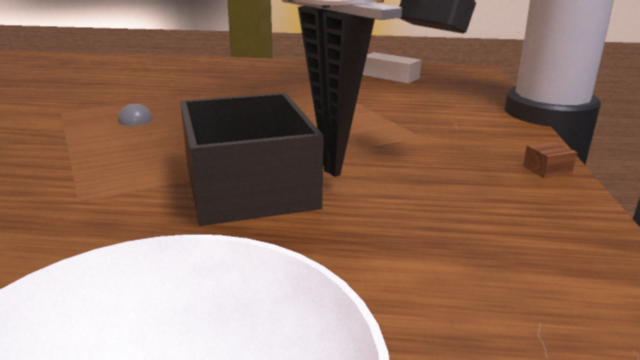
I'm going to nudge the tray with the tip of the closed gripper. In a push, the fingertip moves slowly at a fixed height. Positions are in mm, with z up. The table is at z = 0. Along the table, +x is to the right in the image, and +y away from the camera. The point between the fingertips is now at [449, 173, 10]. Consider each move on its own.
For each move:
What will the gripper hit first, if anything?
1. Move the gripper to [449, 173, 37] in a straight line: Nothing
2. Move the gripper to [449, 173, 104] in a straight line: Nothing
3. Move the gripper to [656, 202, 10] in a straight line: The block
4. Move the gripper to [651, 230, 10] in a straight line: The block
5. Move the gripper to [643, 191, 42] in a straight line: Nothing
